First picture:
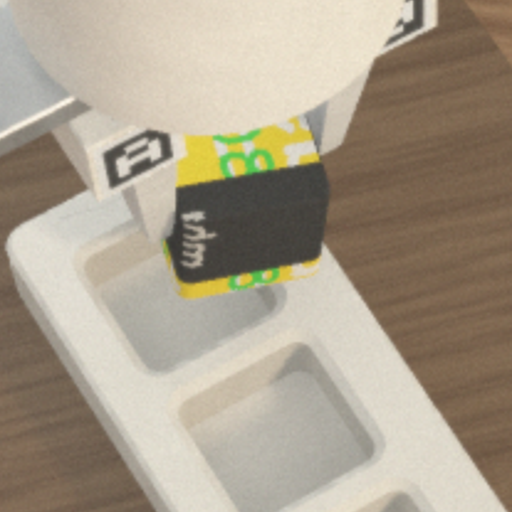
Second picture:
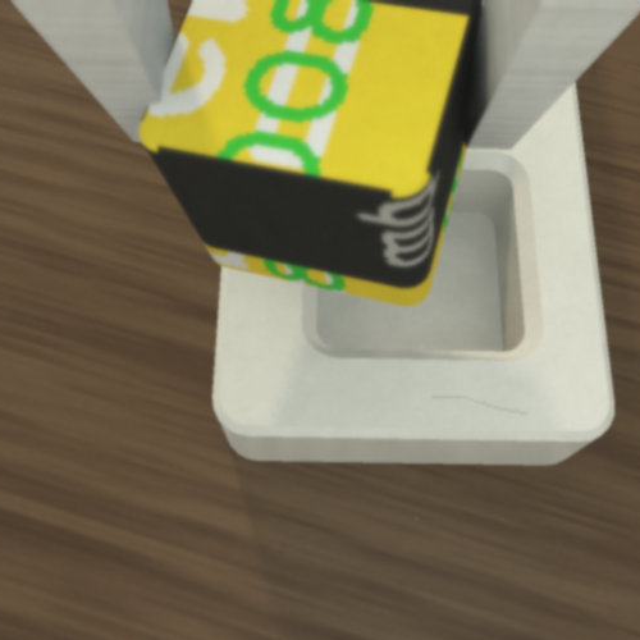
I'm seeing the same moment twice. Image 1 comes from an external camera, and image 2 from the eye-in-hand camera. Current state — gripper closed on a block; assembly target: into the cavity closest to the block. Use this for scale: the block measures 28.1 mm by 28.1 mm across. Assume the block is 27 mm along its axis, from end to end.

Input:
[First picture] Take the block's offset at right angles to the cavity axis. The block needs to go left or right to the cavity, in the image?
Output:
Left
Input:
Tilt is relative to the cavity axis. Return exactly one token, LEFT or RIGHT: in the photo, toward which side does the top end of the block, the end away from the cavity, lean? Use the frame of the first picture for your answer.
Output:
RIGHT
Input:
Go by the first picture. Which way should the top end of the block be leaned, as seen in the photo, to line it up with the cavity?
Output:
Left
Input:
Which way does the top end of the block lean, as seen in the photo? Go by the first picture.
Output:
Right
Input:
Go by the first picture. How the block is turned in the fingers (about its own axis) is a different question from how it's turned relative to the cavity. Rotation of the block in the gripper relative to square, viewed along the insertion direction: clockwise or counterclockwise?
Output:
Clockwise
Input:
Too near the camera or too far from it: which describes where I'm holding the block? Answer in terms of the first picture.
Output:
Too far from it.
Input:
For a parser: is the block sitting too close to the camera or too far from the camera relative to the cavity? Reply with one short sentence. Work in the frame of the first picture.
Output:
It is too far from the camera.
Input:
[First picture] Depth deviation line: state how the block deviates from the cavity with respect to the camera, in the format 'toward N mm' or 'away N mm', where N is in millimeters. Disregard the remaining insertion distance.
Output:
away 2.7 mm
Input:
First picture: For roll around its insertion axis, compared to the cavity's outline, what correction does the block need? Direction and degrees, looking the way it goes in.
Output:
Counterclockwise 15.3°
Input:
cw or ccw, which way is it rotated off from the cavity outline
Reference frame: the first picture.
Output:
cw
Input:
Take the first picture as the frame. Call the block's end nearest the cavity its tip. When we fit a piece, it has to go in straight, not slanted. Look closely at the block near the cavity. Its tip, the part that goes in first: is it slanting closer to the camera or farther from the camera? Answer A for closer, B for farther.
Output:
A
